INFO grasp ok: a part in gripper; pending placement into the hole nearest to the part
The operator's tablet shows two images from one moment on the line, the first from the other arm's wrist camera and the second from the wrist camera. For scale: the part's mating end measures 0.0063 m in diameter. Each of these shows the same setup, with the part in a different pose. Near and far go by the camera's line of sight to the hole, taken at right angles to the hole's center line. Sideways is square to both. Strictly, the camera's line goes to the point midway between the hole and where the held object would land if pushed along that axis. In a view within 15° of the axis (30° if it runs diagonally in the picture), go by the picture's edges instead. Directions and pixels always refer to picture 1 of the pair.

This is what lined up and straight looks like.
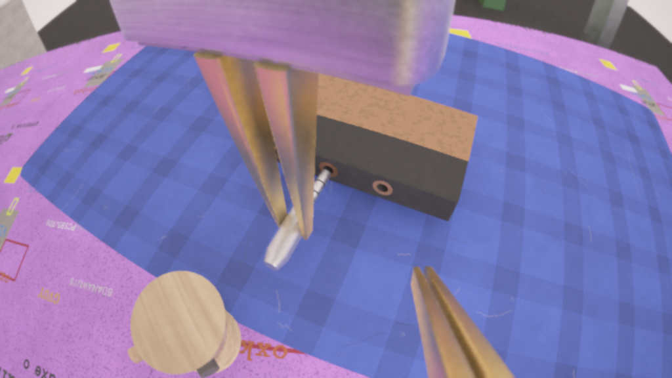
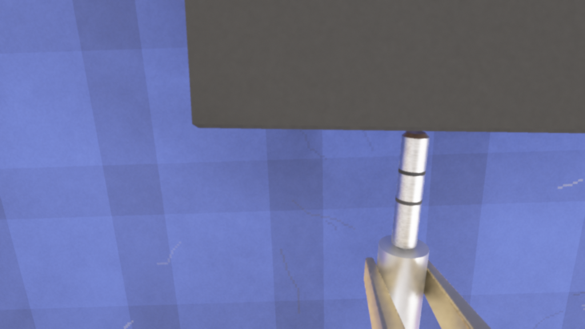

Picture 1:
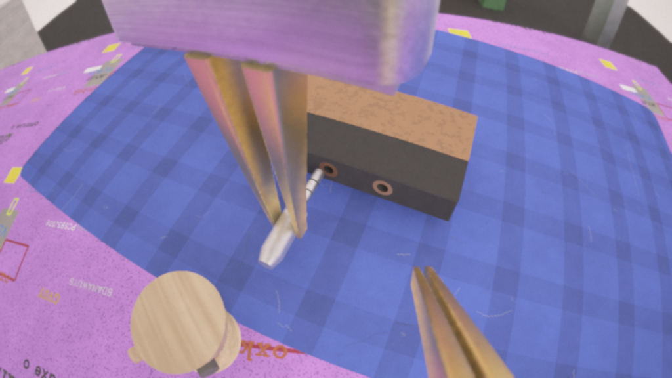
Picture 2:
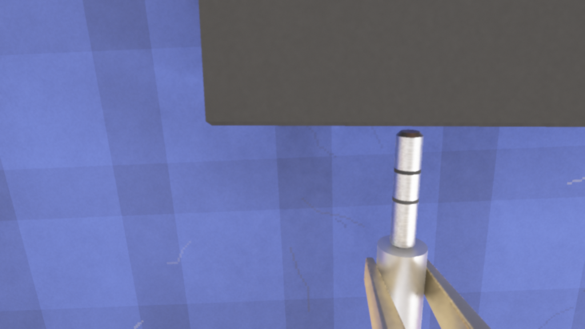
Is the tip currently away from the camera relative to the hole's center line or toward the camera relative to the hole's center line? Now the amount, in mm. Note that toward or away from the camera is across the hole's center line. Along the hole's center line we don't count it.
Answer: 2 mm away
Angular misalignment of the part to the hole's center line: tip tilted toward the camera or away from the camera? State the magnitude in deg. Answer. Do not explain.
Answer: 1° away
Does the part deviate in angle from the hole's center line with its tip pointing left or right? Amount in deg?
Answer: 1° left
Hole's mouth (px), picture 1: (328, 169)

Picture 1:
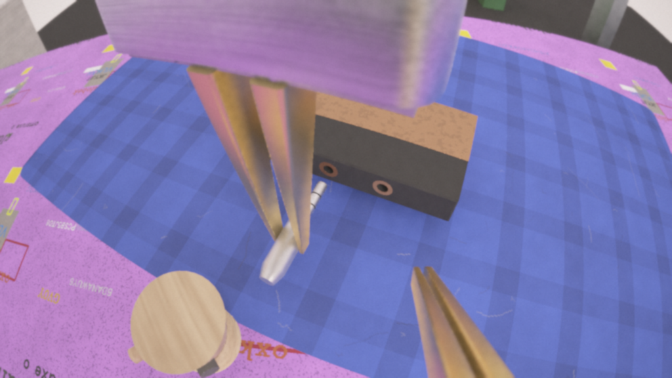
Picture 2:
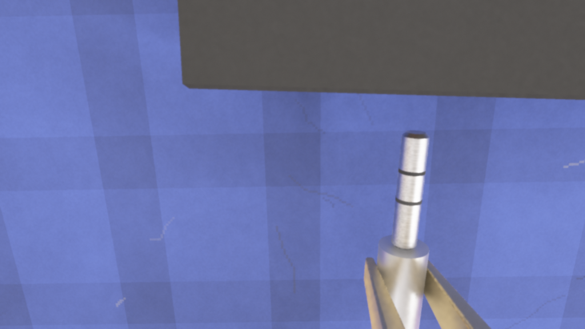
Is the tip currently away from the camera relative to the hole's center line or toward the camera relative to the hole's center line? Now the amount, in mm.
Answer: 1 mm away
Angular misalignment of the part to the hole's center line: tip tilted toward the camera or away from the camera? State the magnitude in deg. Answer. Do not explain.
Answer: 1° away
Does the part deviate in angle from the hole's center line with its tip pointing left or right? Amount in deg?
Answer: 0°
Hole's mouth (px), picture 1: (328, 169)
